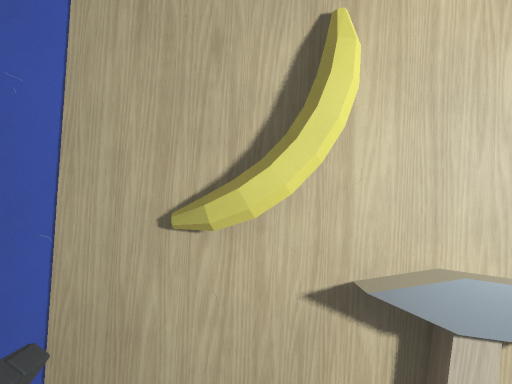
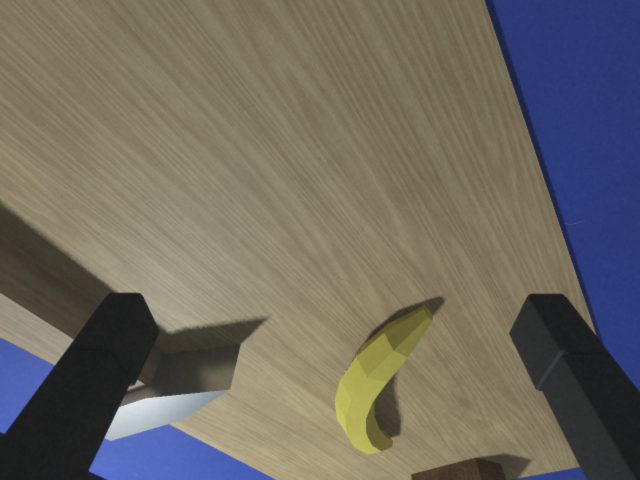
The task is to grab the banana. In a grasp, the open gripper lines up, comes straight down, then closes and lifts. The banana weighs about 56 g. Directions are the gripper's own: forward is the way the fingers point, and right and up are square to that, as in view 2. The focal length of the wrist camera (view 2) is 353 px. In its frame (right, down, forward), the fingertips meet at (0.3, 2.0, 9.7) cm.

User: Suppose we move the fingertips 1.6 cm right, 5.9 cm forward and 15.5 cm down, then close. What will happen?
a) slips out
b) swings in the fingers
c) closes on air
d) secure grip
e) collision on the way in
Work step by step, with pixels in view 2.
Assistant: Open fingertips: (282, 396) and (431, 398)
Their height above the table: 0.8 cm
Way in: clear.
The fingers overlap it by 1.5 cm from their tips.
Width at the pads: 2.6 cm
Once gripped, the pads press on it head-on.
Weight: about 56 g
Center of mass: (366, 399), 0.8 cm horizontally from the middle of where it's gripped
The pads can hold that.
Answer: d

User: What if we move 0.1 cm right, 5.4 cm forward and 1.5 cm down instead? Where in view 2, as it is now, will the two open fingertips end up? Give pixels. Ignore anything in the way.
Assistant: (215, 237) and (453, 237)

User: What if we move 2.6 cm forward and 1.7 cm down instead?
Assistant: (195, 288) and (471, 288)
